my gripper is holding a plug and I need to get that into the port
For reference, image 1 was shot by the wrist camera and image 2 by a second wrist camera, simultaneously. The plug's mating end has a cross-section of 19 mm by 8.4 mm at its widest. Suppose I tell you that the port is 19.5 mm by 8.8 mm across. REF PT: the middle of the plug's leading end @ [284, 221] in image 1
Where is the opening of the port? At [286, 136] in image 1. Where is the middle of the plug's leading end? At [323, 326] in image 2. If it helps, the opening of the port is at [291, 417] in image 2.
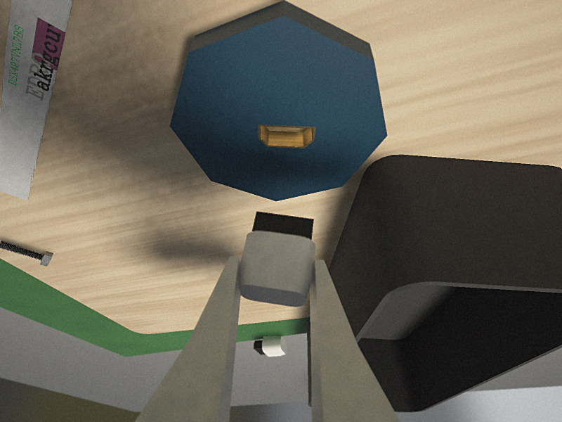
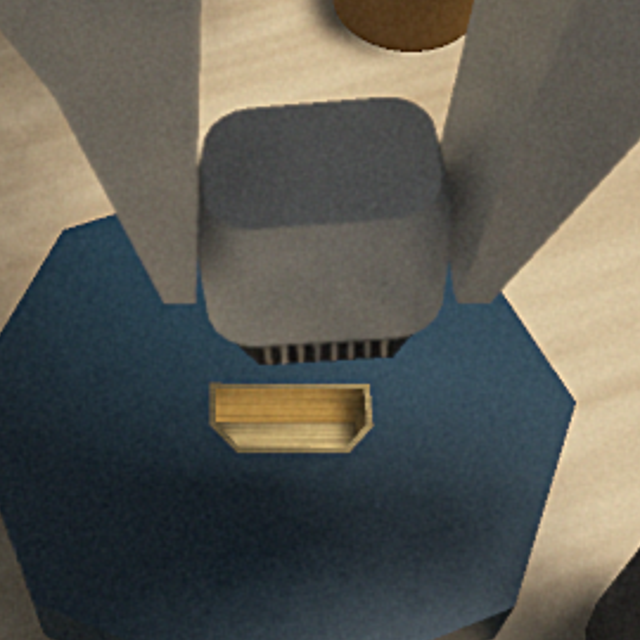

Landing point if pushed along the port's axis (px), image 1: [286, 154]
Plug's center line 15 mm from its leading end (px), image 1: [278, 261]
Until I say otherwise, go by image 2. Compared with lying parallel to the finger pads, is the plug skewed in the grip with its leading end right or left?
Right
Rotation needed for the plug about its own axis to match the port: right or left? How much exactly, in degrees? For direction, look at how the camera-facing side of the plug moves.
0°
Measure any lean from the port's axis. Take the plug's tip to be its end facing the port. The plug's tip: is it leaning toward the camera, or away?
away
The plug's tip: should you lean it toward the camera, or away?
toward
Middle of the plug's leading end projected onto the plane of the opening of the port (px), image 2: [297, 478]
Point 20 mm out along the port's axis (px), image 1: [285, 175]
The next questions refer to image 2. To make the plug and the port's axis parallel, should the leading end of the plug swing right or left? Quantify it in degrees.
Left, 6°
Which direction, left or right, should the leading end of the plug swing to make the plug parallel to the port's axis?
Left
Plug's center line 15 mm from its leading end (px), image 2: [321, 242]
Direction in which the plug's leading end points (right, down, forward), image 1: [0.15, -0.82, 0.56]
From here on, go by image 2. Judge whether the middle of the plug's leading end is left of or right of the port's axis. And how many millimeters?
Right, 2 mm
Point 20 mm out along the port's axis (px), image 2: [304, 328]
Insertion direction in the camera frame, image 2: [0.00, 0.50, 0.86]
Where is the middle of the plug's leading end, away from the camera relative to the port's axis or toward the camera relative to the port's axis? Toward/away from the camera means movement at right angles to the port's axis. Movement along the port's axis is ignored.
Toward
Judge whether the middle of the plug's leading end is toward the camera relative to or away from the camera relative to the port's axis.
Toward
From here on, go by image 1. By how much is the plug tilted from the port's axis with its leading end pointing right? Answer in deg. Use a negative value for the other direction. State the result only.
7
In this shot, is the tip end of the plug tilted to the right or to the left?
It's tilted to the right.
